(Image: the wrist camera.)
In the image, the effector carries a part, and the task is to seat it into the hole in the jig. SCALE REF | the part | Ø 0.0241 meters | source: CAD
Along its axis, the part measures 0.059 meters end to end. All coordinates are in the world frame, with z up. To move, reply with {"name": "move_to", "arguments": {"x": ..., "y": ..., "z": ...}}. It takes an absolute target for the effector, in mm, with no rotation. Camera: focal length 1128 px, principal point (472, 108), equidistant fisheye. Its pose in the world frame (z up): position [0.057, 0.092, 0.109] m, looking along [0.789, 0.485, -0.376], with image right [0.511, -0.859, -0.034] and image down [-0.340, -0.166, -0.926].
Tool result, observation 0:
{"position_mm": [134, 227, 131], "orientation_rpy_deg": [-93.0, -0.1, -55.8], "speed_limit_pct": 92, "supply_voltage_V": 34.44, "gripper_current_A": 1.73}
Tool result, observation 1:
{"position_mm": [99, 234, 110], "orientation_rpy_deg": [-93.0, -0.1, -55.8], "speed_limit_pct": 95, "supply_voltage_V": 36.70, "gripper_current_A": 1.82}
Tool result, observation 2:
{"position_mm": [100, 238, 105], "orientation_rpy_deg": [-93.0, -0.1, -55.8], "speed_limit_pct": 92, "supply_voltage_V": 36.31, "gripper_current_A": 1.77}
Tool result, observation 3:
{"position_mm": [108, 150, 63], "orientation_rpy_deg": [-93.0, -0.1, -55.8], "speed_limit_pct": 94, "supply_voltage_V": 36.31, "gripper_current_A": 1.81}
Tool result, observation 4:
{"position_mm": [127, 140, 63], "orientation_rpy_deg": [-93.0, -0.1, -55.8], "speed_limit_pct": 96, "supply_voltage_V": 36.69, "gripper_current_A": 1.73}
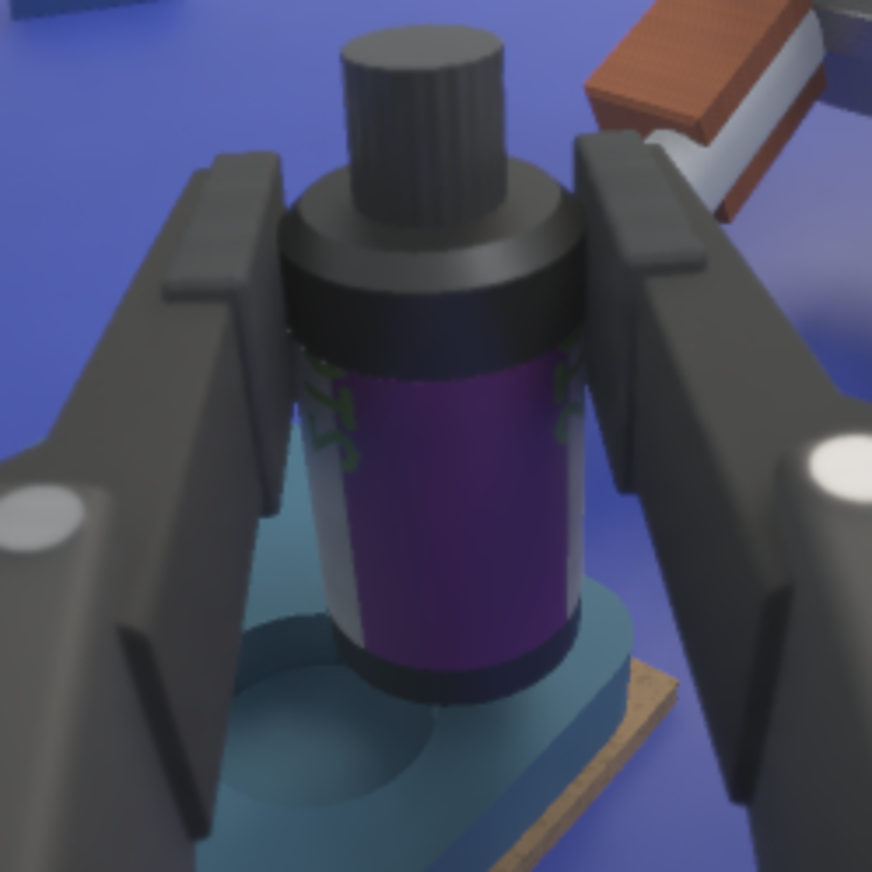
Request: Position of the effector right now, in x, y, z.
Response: [127, 140, 63]
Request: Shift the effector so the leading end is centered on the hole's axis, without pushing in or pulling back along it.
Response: {"name": "move_to", "arguments": {"x": 116, "y": 151, "z": 63}}
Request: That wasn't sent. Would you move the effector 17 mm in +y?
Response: {"name": "move_to", "arguments": {"x": 127, "y": 157, "z": 63}}
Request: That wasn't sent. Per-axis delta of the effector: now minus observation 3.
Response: [19, -10, 0]
